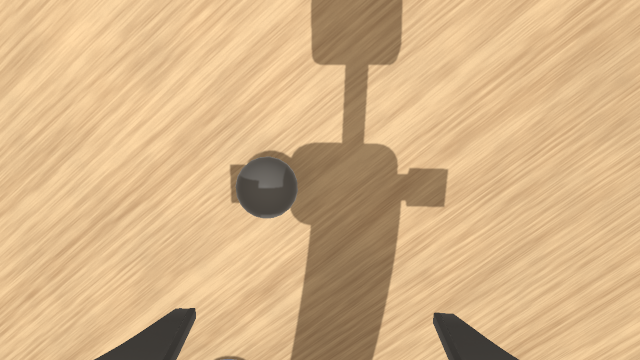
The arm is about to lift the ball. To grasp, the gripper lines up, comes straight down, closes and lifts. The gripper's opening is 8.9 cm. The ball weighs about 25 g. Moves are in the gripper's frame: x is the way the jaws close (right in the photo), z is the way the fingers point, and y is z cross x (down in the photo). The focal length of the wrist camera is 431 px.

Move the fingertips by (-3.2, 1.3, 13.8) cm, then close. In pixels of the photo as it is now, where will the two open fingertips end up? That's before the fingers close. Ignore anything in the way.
(205, 214) and (334, 216)

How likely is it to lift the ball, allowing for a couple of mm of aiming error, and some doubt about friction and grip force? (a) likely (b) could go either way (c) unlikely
c

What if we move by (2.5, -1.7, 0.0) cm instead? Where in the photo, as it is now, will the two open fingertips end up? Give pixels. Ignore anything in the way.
(262, 273) and (506, 277)

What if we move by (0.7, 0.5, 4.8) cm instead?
(239, 265) and (422, 268)
